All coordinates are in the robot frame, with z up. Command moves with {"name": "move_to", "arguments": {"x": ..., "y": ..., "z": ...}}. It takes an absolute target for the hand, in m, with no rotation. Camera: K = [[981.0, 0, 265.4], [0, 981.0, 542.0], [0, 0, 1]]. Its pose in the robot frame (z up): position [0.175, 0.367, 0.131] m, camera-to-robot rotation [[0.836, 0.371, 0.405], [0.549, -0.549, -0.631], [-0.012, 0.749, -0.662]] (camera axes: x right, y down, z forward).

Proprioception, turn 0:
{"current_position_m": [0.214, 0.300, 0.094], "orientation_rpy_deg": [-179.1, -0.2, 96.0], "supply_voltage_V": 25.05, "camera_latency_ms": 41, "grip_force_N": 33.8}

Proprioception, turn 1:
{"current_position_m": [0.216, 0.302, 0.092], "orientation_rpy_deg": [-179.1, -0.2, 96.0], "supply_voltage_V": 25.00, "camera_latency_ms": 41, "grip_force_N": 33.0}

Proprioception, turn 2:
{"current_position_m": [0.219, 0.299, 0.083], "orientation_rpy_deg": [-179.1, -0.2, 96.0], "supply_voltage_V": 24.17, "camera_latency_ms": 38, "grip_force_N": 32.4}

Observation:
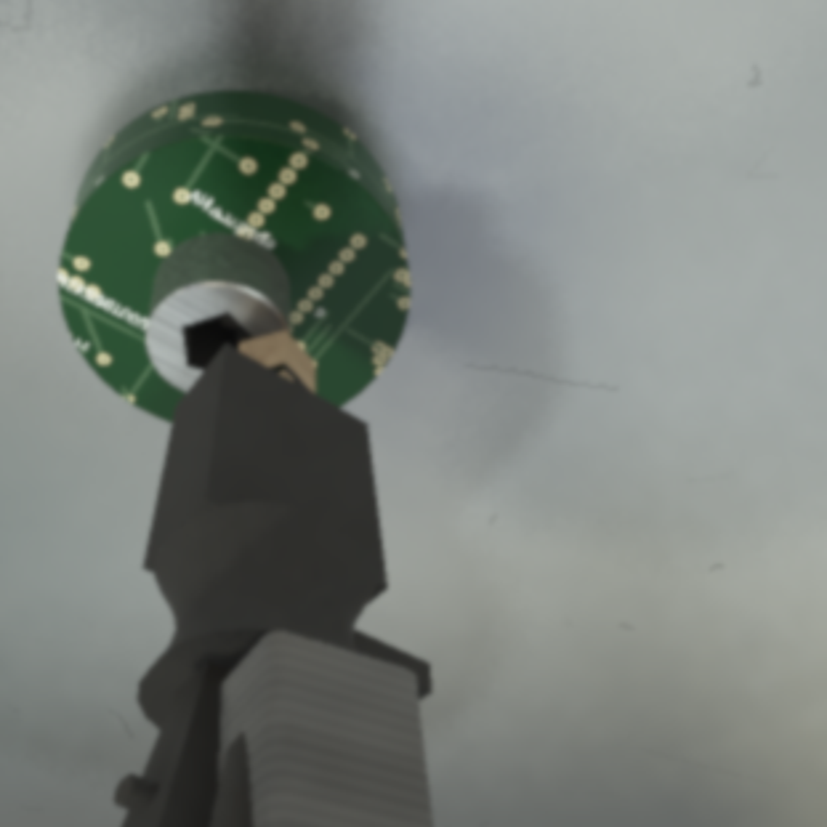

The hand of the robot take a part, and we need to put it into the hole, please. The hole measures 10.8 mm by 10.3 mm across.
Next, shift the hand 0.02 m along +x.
{"name": "move_to", "arguments": {"x": 0.239, "y": 0.299, "z": 0.083}}

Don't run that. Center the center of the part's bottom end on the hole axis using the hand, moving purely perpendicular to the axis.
{"name": "move_to", "arguments": {"x": 0.213, "y": 0.295, "z": 0.083}}
